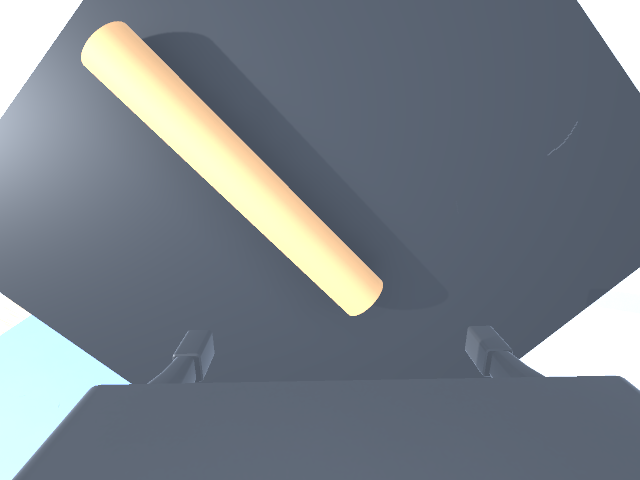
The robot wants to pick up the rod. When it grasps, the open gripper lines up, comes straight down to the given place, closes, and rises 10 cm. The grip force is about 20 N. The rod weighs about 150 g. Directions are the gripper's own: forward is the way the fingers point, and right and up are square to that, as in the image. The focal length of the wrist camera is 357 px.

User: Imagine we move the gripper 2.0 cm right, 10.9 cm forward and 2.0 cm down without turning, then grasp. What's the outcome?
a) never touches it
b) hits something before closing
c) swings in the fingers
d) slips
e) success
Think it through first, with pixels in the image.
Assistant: Open fingertips: [286, 277] and [425, 275]
Their height above the table: 0.9 cm
Way in: clear.
The fingers overlap it by 2.4 cm from their tips.
They meet a corner or a slope.
That's too steep for friction to hold.
Answer: d

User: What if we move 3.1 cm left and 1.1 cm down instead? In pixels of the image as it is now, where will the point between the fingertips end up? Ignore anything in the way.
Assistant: [260, 366]

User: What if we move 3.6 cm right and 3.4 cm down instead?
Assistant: [426, 411]

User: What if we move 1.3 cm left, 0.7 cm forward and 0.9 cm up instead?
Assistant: [307, 310]

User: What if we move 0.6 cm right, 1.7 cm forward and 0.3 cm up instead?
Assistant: [351, 312]
